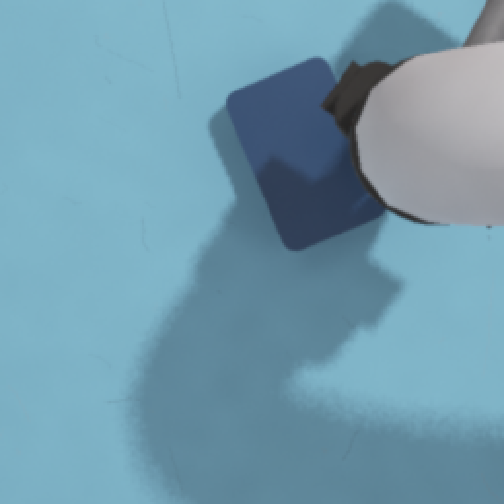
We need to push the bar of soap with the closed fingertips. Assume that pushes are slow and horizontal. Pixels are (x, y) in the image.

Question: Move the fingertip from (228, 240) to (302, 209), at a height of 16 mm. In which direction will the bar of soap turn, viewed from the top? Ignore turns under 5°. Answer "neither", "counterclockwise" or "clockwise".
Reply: counterclockwise
